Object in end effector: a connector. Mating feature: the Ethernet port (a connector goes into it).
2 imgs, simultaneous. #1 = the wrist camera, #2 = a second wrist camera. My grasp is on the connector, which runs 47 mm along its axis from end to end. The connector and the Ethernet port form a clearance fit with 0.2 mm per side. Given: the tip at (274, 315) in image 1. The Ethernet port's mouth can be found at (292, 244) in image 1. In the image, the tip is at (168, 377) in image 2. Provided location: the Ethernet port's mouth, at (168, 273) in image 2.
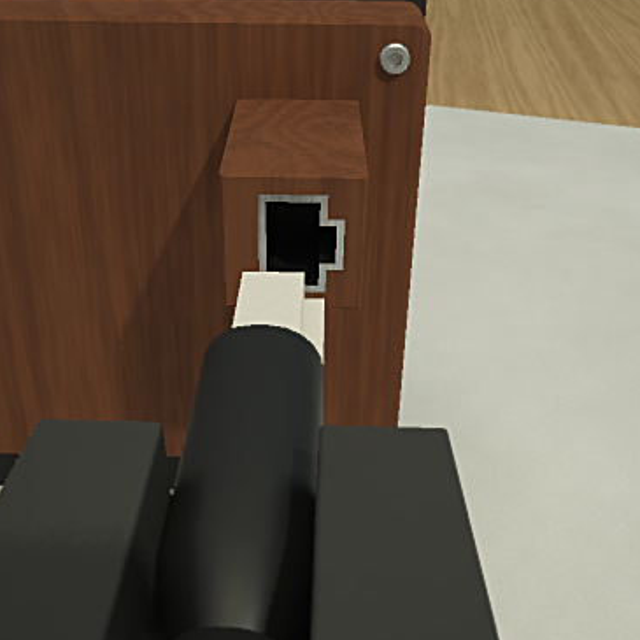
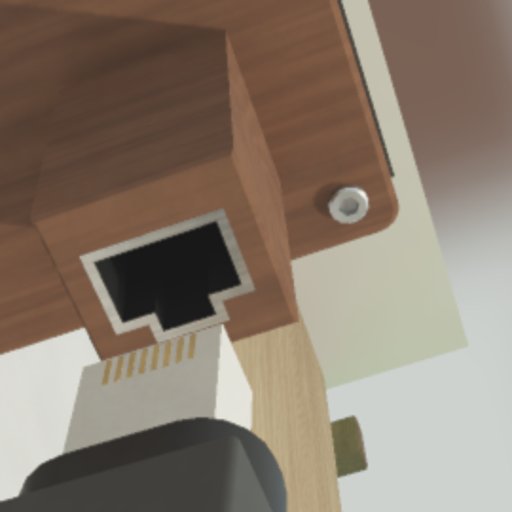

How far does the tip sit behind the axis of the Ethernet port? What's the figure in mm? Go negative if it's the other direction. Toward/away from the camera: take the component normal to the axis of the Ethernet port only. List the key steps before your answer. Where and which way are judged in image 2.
Image 2: tip at (168, 377), Ethernet port at (168, 273)
Image 1: tip at (274, 315), Ethernet port at (292, 244)
Let g be the gap along the axis, d the offset away from image 2's camera, and s the offset to the right in image 2
s ≈ 0.2 mm
In image 2 it looks 8.1 mm out along the axis: 0.48 g + 0.88 d = 8.1
In image 1 it looks -1.6 mm across the axis (right is positive): 0.94 d + 0.35 s = -1.6
Solving: g = 20.1 mm, d = -1.8 mm
Final answer: -1.8
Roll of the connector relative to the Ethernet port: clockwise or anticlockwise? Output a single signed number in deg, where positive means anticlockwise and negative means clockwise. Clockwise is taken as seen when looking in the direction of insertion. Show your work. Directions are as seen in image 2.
Across its tip, its midline runs from (100, 398) to (237, 356)
Matched to the Ethernet port, that would run from (99, 397) to (237, 358)
So it's rolled about 1° anticlockwise
Final answer: 1
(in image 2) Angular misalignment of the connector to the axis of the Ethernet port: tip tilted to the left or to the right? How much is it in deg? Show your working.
Tip at (168, 377)
10 mm back along its center line: (157, 453)
If it were straight, that would be at (166, 454)
The difference has a component of 8.3 px to the left
At about 13.92 px/mm, that's 8.3 / 13.92 = 0.6 mm
Its rear end leans asin(0.6 / 10) = 3° that way, so its tip points to the right
Final answer: Right, 3°
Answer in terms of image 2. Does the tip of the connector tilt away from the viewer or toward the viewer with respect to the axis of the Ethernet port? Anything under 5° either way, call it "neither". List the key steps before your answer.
If it were straight, the connector would be seen about 34° from end-on
It's seen about 33° from end-on
Its rear end leans 34 - 33 = 1° toward the viewer, so its tip points away from the viewer
Final answer: neither
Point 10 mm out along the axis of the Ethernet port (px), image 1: (291, 280)
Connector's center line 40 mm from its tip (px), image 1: (239, 608)
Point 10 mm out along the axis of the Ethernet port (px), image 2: (166, 329)
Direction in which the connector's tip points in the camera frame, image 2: [0.05, -0.57, 0.82]
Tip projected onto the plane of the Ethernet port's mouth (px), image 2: (171, 256)
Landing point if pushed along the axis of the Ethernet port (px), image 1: (280, 238)
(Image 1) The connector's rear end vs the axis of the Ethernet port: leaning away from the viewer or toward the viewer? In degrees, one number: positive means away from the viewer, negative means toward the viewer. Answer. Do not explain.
3
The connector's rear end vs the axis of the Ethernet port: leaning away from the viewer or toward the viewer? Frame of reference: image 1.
Away
